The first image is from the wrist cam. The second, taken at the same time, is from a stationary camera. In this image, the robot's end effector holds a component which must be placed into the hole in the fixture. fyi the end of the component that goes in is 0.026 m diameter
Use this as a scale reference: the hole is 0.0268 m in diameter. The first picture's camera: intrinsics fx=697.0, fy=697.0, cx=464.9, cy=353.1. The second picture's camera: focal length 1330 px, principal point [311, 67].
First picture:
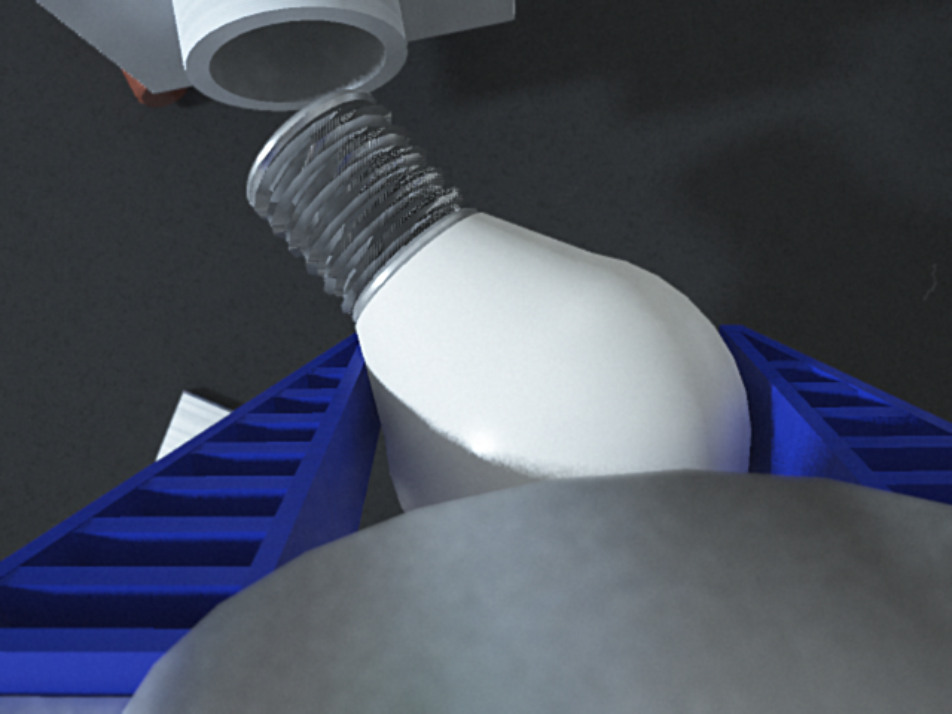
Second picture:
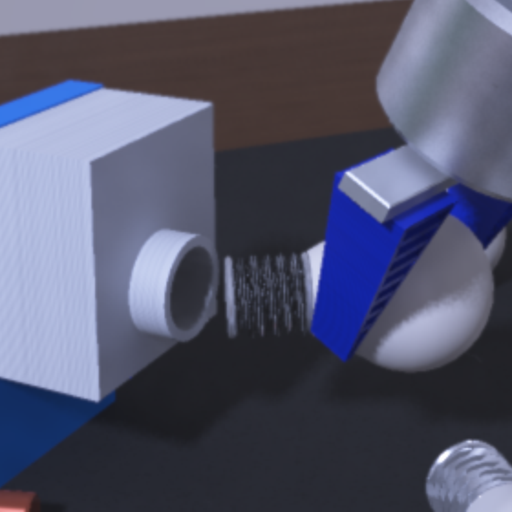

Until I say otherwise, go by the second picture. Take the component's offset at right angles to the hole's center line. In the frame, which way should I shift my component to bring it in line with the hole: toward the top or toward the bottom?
top
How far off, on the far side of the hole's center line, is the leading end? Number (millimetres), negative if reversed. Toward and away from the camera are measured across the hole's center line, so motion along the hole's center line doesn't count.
-1
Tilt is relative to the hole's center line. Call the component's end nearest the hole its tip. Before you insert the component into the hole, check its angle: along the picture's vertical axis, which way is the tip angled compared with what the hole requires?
Down
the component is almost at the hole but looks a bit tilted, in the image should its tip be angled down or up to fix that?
its tip should be angled up.
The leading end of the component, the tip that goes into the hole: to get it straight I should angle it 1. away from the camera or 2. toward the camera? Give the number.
1
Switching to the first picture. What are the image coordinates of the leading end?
[310, 149]
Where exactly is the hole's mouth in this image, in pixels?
[300, 66]
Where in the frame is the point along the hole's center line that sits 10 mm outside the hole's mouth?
[311, 129]
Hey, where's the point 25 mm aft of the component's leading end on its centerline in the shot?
[417, 268]
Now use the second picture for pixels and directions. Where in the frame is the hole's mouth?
[192, 288]
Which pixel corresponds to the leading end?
[226, 297]
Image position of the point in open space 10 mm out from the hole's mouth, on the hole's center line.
[220, 293]
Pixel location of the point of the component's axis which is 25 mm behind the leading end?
[306, 293]
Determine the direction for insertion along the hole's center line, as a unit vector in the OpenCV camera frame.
[-0.90, -0.10, 0.43]
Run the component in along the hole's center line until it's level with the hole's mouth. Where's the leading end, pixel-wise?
[191, 290]
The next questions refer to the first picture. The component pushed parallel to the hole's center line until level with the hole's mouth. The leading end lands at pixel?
[295, 68]
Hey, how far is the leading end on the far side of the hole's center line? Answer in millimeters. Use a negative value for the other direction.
1
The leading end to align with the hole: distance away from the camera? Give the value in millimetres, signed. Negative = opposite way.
-1
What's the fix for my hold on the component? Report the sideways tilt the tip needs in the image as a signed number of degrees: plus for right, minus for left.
30°
